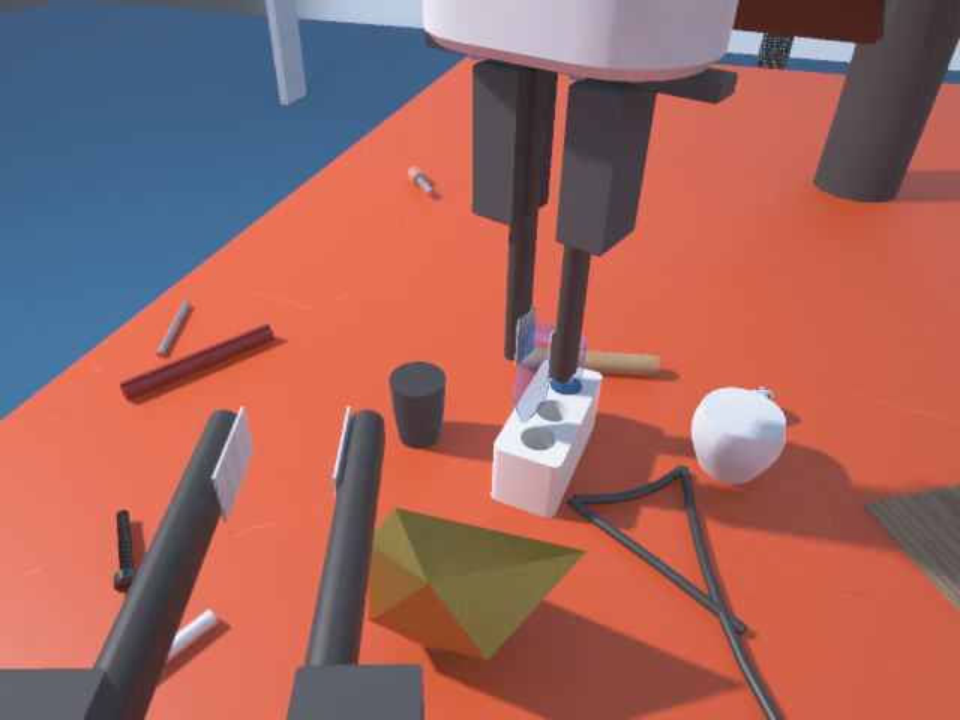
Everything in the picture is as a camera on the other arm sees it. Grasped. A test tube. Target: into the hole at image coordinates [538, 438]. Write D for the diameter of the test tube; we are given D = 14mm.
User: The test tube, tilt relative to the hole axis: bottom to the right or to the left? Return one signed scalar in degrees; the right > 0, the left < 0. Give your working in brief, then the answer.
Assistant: Bottom at (523, 420)
30 mm back along its center line: (536, 367)
If it were straight, that would be at (528, 365)
The difference has a component of 8.8 px to the right
At about 2.44 px/mm, that's 8.8 / 2.44 = 3.6 mm
Its back end leans asin(3.6 / 30) = 7° that way, so its bottom points to the left
Final answer: -7

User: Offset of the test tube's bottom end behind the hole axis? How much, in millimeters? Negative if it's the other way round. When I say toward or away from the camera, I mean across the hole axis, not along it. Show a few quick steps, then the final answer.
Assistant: Bottom at (523, 420), hole at (538, 438)
Gap along the axis ≈ 4.3 mm
Pushed straight in, it lands at (522, 427)
Its miss has a component of 8.8 px away from the viewer
Scale that way ≈ 1.55 px/mm
Offset = 8.8 / 1.55 = 5.7 mm
Final answer: 5.7

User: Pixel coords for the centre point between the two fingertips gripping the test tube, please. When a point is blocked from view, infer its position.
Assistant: (539, 364)

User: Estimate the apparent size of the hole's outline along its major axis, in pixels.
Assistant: 35 px

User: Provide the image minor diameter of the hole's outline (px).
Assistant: 24 px

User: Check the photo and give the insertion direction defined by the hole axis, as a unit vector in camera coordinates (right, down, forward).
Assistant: [-0.02, 0.81, 0.59]

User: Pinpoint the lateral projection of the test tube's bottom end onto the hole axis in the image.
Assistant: (538, 430)
